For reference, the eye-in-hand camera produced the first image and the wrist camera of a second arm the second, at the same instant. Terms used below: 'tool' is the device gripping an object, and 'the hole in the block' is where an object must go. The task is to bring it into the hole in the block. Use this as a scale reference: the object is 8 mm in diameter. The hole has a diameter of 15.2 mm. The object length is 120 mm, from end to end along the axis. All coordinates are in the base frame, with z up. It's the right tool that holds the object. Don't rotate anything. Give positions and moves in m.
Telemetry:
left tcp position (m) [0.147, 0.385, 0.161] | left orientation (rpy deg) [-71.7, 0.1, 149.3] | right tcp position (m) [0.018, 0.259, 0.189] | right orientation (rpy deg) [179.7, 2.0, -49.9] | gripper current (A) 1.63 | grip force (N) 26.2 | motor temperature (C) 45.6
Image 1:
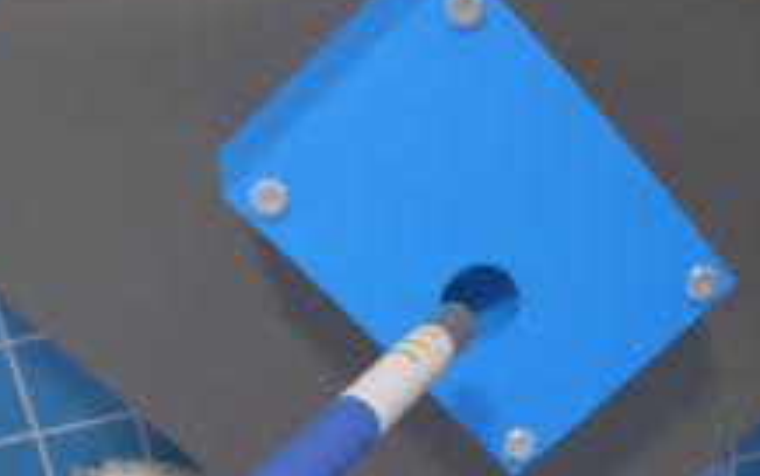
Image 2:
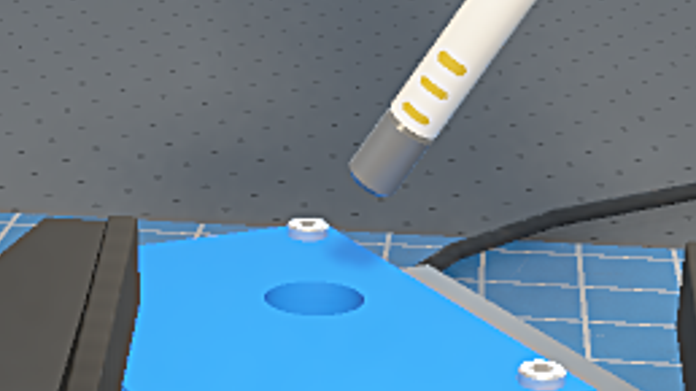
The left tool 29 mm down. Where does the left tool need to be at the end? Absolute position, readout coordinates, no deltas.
[0.147, 0.385, 0.132]
